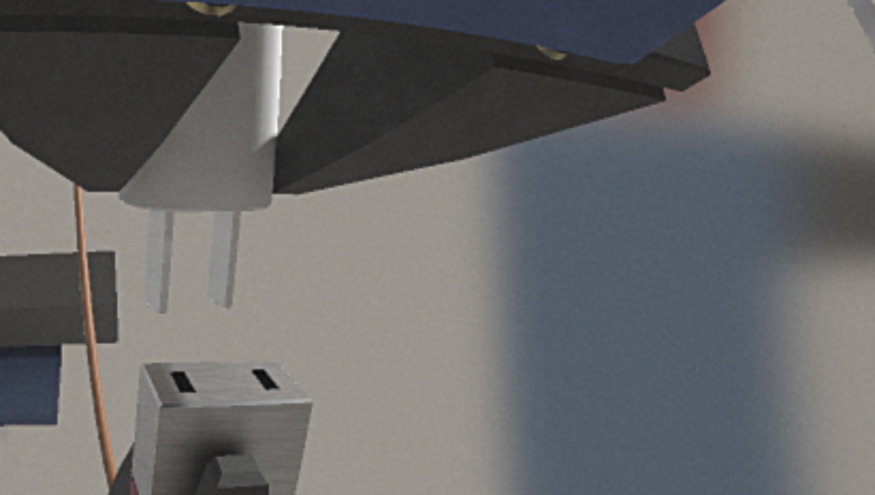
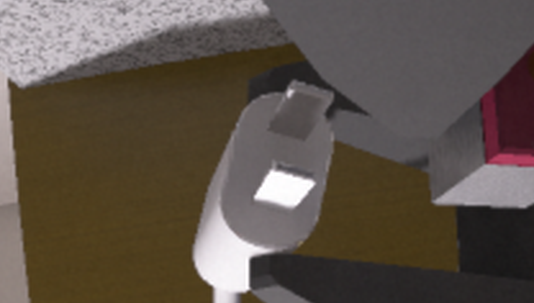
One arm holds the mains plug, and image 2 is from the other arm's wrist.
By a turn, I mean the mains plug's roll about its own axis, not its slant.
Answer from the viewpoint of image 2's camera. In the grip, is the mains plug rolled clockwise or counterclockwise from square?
clockwise
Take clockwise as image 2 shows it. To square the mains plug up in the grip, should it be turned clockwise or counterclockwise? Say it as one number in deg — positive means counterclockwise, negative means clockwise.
13
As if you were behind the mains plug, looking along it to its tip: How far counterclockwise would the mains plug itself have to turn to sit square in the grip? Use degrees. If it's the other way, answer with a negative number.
-13
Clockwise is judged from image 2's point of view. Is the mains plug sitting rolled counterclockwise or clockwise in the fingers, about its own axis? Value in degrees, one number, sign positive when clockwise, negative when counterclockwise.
13
